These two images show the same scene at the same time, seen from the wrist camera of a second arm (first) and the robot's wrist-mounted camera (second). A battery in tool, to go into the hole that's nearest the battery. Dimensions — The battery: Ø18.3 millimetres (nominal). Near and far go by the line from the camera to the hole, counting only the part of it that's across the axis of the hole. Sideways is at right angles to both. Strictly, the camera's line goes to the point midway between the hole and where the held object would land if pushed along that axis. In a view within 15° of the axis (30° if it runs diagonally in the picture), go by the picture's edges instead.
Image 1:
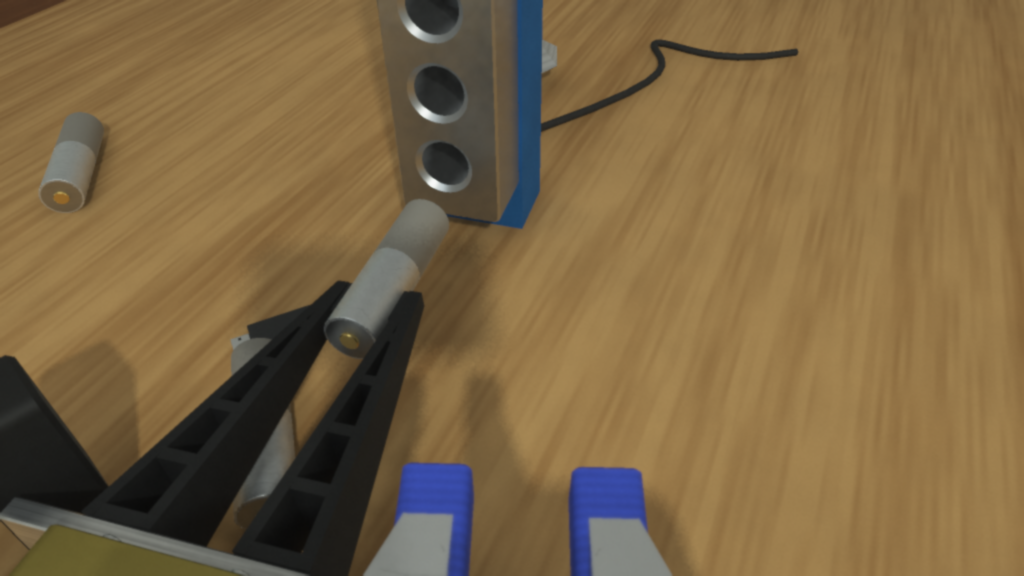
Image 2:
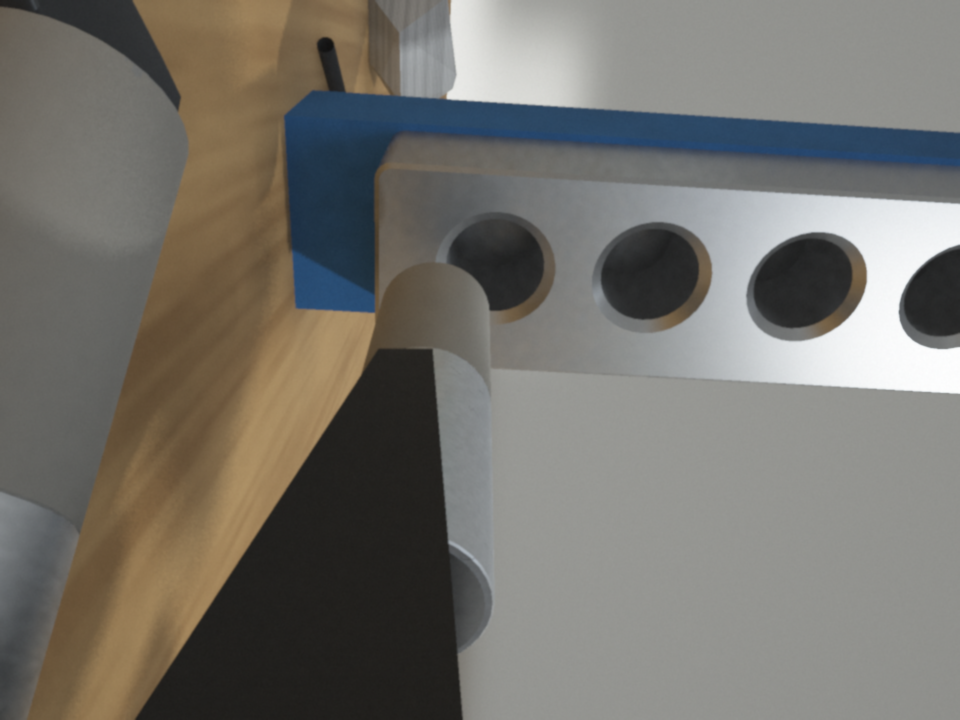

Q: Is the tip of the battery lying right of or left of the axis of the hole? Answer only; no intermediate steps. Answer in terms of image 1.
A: right
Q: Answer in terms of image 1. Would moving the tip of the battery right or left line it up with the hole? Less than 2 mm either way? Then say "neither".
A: left
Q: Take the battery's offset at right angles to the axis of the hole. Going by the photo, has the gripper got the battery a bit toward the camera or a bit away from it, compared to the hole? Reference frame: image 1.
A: A bit away from the camera, 9.0 mm.
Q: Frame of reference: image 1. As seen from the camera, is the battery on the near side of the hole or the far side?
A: far
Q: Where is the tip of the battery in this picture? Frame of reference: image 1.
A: (426, 219)
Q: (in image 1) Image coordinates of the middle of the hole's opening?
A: (443, 166)
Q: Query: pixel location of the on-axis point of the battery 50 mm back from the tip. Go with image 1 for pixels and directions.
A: (370, 307)
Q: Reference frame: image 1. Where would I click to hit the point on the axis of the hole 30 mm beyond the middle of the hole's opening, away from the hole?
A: (414, 211)
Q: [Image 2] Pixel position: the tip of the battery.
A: (435, 312)
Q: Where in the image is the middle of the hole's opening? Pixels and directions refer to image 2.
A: (495, 270)
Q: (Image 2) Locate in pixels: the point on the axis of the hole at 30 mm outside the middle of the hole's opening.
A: (497, 342)
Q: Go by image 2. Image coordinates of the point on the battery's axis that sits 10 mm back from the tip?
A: (431, 339)
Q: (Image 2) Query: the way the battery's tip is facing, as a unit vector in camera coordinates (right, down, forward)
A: [0.00, -0.48, 0.88]
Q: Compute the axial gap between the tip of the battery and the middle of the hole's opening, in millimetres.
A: 20.3 mm
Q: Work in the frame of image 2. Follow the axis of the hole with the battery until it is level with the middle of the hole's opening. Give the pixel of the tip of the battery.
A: (441, 267)
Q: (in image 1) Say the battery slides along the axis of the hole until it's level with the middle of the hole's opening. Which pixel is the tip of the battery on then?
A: (445, 189)
